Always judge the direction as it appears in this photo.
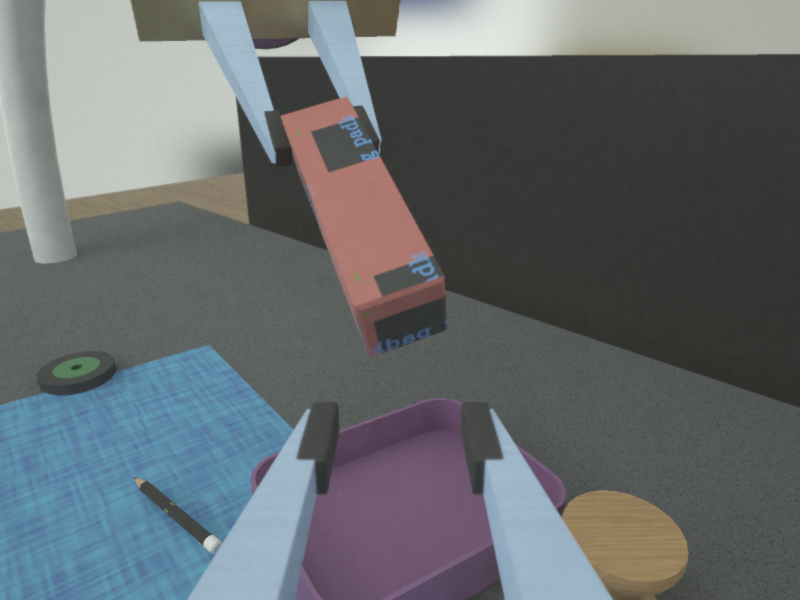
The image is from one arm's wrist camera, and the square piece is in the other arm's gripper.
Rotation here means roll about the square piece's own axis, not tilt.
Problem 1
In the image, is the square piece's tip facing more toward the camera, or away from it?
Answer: toward

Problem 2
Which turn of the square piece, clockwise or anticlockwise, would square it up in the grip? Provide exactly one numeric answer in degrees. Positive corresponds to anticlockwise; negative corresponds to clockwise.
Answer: -14

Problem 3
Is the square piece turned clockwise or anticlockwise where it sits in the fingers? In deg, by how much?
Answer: anticlockwise, 14°
